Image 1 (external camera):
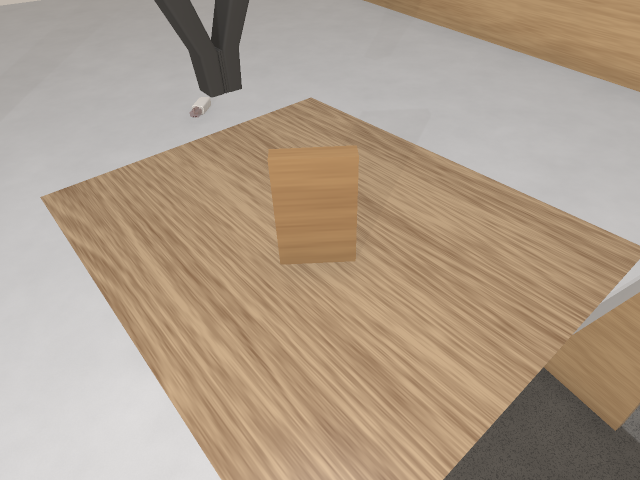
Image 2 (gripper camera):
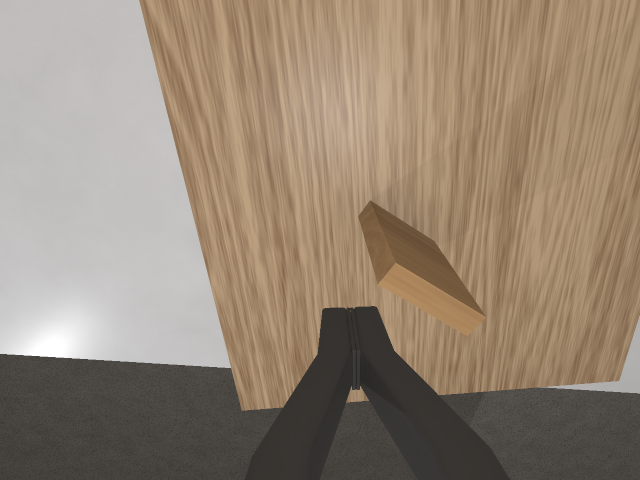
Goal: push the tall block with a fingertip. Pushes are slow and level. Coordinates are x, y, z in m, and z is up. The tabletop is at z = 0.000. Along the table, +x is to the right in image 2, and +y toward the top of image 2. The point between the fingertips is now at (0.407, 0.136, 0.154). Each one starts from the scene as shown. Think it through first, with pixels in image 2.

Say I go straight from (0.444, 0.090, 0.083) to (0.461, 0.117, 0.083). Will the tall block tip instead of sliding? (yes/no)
Center of mass: (411, 258)
Path: (396, 314) to (430, 276)
The push is 0.083 m up, and the edge of the base is 0.008 m past the center of mass.
Tipping takes table friction over about 0.1, and most tables have more.
Answer: yes

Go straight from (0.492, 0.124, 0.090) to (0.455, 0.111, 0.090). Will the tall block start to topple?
Center of mass: (411, 258)
Path: (490, 271) to (421, 291)
The push is 0.090 m up, and the edge of the base is 0.009 m past the center of mass.
Tipping takes table friction over about 0.1, and most tables have more.
Answer: Yes.

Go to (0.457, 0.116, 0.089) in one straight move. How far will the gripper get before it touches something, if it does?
Path of the gripper's tip: (349, 325) to (425, 283)
Height above the table: 0.154 m to 0.089 m
After 0.067 m, a finger hits the tall block at (417, 275).
Answer: About 0.067 m
